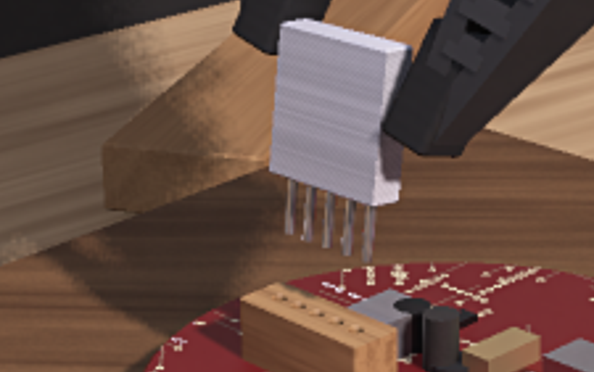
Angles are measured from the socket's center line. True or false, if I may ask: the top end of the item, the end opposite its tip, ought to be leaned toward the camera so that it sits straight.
True
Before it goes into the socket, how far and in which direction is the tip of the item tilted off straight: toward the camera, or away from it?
6° toward the camera
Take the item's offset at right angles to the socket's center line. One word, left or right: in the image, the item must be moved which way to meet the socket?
left
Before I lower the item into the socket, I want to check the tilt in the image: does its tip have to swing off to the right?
Yes
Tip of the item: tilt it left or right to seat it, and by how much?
Right by 5°
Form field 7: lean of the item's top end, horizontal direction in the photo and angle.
Right, 5°
